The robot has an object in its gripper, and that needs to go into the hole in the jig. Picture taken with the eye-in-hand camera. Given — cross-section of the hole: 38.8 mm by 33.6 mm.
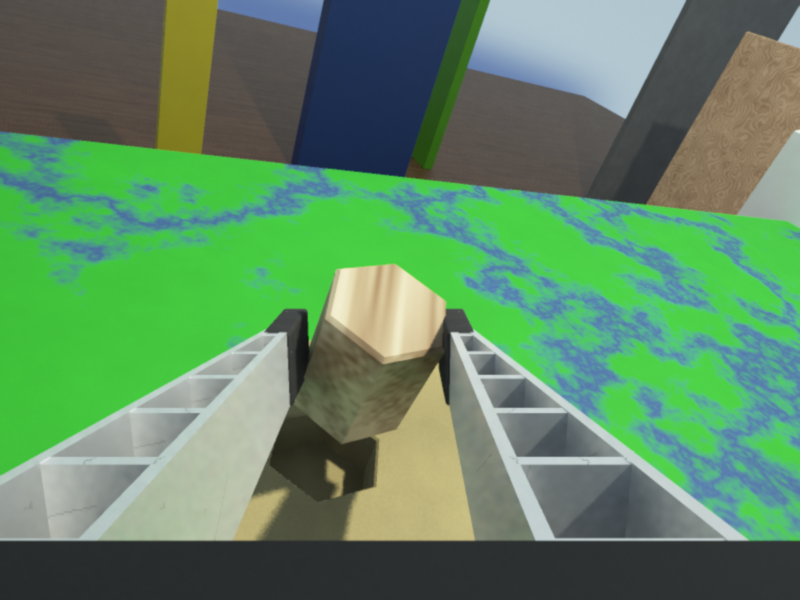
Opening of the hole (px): (326, 450)
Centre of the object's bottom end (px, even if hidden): (349, 394)
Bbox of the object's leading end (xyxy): [298, 353, 395, 440]
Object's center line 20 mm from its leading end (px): (366, 357)
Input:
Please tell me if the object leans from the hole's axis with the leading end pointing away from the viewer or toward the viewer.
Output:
Away
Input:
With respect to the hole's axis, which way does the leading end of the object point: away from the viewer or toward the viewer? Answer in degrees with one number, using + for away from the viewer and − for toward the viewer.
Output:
12
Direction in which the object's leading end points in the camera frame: [-0.32, 0.66, 0.68]
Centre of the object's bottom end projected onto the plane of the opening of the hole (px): (336, 432)
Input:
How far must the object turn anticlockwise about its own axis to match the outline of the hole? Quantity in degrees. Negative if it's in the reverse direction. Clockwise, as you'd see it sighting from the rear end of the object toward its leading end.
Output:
-1
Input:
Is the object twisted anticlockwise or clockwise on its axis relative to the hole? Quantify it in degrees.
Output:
1° anticlockwise
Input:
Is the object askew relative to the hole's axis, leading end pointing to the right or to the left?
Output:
Left
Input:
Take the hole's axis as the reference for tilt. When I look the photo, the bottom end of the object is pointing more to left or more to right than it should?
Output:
left
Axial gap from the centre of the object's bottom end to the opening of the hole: 18 mm
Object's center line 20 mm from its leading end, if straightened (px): (364, 347)
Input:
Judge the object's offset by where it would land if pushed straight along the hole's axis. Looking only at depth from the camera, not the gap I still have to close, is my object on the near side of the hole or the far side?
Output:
It's on the far side.
